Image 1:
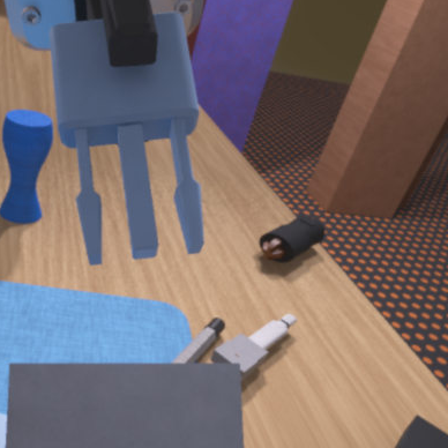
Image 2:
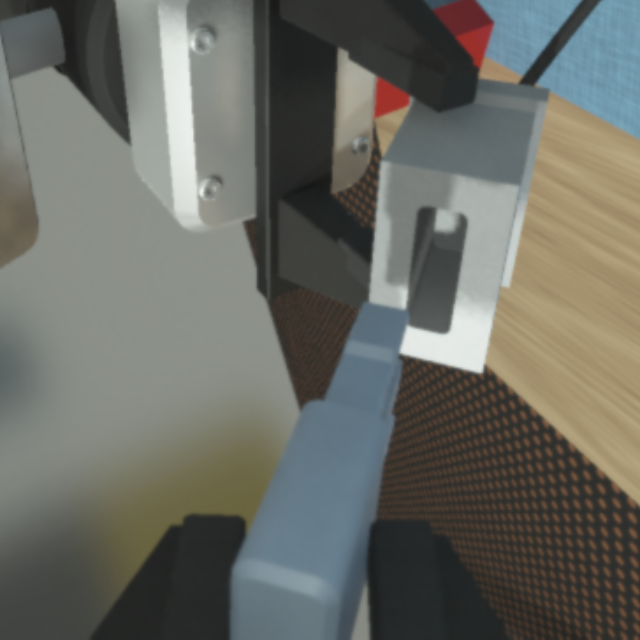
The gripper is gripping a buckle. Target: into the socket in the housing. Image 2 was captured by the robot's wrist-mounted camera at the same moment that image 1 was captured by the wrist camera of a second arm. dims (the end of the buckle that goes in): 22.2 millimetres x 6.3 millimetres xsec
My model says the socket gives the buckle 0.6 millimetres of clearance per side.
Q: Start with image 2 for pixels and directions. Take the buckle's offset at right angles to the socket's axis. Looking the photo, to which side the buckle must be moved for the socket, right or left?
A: Right
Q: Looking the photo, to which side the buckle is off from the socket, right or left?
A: Left
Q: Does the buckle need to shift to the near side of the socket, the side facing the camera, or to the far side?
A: near
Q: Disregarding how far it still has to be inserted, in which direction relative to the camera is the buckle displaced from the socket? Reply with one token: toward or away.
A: away
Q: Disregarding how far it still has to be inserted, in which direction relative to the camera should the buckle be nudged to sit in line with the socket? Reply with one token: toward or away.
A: toward
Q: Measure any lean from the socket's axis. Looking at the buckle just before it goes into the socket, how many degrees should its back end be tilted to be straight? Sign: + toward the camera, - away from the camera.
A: -7°
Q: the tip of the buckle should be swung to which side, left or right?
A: right
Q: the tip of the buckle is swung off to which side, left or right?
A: left
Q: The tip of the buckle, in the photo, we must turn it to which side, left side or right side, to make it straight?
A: right
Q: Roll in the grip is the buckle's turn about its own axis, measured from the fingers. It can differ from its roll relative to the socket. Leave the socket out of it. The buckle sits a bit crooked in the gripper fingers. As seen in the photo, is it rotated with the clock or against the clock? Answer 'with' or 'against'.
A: with
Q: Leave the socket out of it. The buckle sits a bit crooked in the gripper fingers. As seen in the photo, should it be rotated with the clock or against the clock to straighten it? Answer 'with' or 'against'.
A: against
